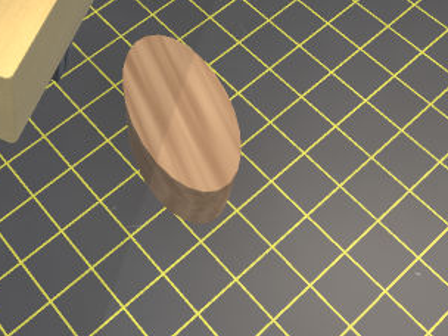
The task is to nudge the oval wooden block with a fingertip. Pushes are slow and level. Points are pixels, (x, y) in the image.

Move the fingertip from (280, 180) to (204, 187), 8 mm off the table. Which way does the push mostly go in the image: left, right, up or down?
left

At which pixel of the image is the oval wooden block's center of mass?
(178, 130)

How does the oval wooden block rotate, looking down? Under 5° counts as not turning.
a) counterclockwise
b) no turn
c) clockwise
c
